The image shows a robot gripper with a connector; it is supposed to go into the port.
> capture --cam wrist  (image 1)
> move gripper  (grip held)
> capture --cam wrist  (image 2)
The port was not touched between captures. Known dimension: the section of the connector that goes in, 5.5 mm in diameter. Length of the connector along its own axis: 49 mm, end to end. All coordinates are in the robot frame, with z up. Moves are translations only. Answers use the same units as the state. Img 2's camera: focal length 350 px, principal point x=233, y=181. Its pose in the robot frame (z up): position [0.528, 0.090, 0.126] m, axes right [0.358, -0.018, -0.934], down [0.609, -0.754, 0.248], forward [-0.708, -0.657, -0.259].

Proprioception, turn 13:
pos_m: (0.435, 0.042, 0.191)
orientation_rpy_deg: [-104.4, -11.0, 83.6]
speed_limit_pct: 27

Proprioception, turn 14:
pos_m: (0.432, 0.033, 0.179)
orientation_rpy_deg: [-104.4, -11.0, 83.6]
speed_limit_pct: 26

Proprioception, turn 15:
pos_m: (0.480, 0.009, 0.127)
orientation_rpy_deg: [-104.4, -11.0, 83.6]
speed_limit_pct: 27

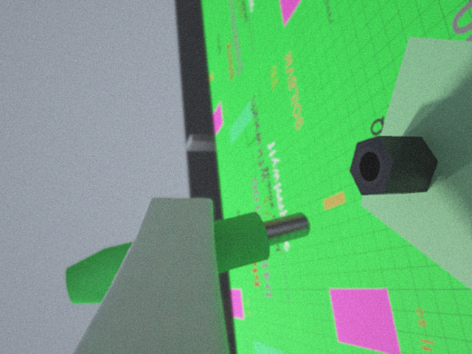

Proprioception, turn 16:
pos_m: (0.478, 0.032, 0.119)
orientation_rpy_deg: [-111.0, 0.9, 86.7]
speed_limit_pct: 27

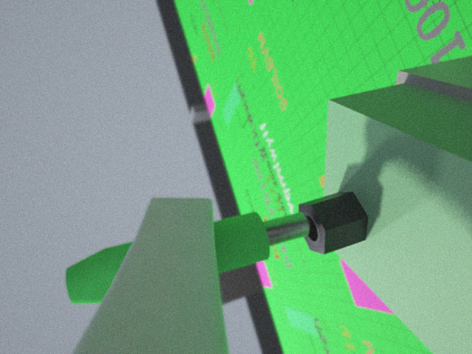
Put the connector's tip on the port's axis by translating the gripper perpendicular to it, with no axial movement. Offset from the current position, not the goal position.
(0.000, -0.002, 0.000)

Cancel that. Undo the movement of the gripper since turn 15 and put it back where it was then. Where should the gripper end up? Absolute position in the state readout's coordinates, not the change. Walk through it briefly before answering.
Now at (0.478, 0.032, 0.119)
Move by (0.002, -0.023, 0.008)
x: 0.478 + 0.002 = 0.480
y: 0.032 - 0.023 = 0.009
z: 0.119 + 0.008 = 0.127
Final answer: (0.480, 0.009, 0.127)

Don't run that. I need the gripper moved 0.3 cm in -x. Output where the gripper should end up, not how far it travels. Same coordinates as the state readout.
(0.475, 0.032, 0.119)

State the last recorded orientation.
[-111.0, 0.9, 86.7]
